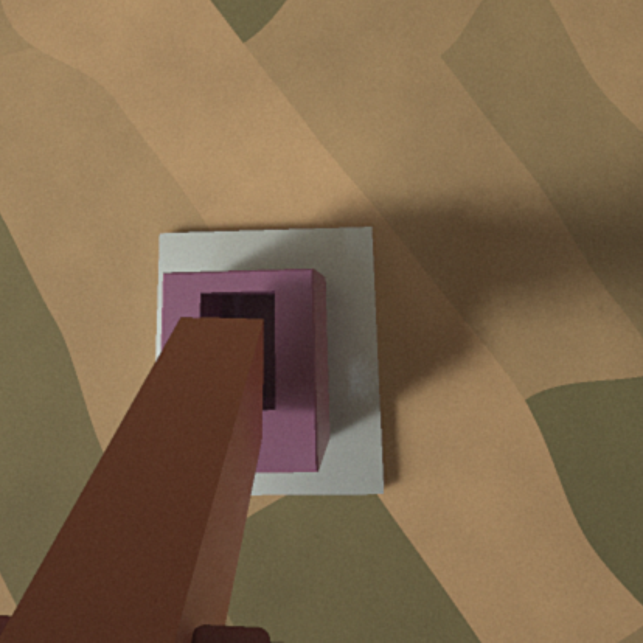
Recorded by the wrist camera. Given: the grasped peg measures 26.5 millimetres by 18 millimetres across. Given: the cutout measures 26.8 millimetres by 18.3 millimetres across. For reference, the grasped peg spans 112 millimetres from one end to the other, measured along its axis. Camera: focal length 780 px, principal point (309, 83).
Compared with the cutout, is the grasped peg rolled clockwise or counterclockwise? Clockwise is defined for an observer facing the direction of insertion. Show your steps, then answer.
Across its tip, its midline runs from (180, 376) to (262, 379)
Matched to the cutout, that would run from (180, 378) to (262, 376)
So it's rolled about 3° clockwise
Final answer: Clockwise
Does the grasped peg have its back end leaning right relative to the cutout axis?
Yes
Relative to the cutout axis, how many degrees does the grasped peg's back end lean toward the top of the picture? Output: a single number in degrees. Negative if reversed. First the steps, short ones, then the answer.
Tip at (221, 377)
50 mm back along its center line: (170, 523)
If it were straight, that would be at (161, 403)
The difference has a component of 123.9 px toward the bottom of the picture
At about 7.12 px/mm, that's 123.9 / 7.12 = 17.4 mm
Its back end leans asin(17.4 / 50) = 20° that way, so its tip points toward the top of the picture
Final answer: -20
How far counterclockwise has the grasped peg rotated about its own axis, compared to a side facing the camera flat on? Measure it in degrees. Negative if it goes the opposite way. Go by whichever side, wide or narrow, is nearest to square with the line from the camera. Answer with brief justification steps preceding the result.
Across its tip, its midline runs from (180, 376) to (262, 379)
Square to the camera, that would run from (182, 363) to (260, 391)
So it's rolled about 18° counterclockwise
Final answer: +18
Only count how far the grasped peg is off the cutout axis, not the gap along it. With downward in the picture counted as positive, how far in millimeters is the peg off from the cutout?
+5.0 mm
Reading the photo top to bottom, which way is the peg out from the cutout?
Toward the bottom
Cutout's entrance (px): (237, 350)
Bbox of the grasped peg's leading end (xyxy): [180, 316, 263, 438]
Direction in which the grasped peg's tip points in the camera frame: [0.04, -0.07, 1.00]
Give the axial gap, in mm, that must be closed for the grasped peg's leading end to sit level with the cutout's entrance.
Hard to tell when looking along the axis: probably 8 to 29 mm. A side view would settle it.
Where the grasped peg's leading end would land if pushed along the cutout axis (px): (234, 372)
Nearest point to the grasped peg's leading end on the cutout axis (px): (225, 353)
